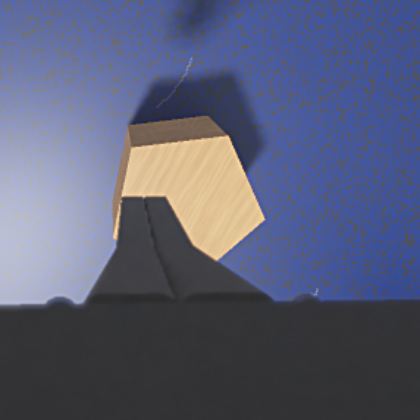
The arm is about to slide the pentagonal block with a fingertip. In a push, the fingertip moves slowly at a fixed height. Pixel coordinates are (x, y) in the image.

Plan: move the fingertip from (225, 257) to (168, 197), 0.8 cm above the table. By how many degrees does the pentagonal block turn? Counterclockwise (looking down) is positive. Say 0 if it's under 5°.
-29
